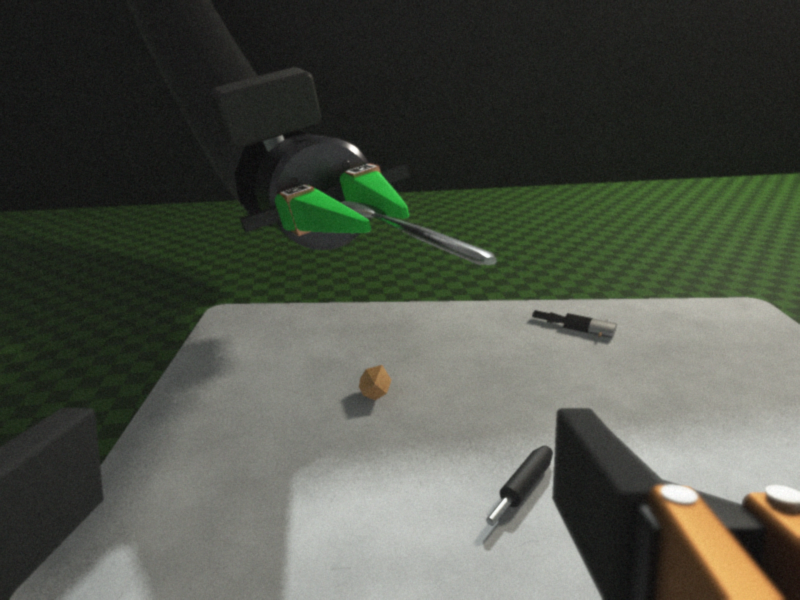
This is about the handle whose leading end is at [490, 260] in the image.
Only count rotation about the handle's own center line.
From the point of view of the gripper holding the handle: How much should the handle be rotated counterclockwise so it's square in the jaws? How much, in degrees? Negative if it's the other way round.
-23
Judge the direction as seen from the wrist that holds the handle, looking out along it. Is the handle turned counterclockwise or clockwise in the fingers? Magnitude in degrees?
counterclockwise, 23 degrees
